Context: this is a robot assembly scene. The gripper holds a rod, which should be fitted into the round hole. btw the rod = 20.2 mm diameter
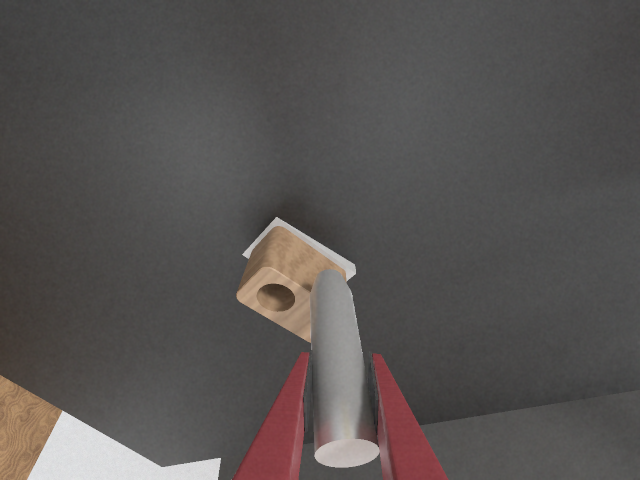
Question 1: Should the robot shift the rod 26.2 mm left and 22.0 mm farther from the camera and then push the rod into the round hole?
Not yet. Tilt the rod's back end 6° left, pivoting on its leading end. Then make that move, and slide it straight in.
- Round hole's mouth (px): [275, 298]
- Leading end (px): [329, 279]
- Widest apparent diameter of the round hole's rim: 39 px
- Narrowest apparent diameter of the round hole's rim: 28 px
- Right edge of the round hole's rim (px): [295, 300]
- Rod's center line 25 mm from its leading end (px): [333, 318]
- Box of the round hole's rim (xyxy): [256, 283, 295, 311]
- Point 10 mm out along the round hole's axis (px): [272, 311]
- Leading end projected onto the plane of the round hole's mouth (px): [329, 274]
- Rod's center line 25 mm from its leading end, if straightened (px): [327, 317]
